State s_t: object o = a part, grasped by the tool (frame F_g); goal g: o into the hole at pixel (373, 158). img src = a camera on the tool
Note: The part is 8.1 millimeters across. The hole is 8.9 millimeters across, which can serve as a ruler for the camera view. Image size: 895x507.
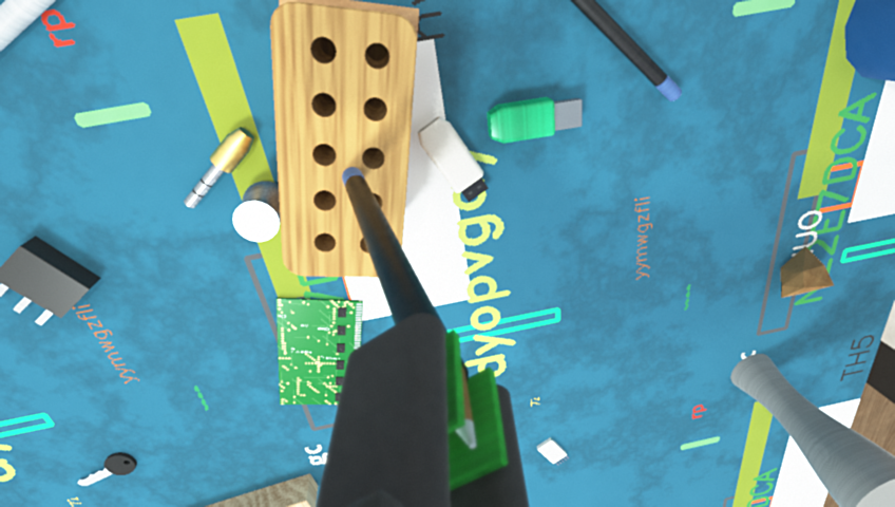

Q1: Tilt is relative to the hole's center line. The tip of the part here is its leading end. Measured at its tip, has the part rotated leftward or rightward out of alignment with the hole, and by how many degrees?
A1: Leftward, 8°

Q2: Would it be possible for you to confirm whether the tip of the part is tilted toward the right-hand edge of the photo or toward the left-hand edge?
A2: It is tilted toward the left-hand edge.

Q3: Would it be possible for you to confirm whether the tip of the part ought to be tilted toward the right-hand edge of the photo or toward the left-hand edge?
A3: It ought to be tilted toward the right-hand edge.

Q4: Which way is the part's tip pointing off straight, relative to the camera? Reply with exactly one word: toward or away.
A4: away

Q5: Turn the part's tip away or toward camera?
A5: toward

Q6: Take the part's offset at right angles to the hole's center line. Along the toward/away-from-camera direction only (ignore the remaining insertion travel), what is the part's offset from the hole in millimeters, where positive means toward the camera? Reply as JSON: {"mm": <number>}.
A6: {"mm": -8}

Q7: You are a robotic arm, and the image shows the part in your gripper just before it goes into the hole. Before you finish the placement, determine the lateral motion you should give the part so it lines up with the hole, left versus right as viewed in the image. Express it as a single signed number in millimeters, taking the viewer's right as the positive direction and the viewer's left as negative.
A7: +8 mm

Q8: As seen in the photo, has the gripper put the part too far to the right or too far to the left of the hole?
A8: It has put it too far to the left.

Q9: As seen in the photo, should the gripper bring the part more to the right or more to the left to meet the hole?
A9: It should bring it more to the right.
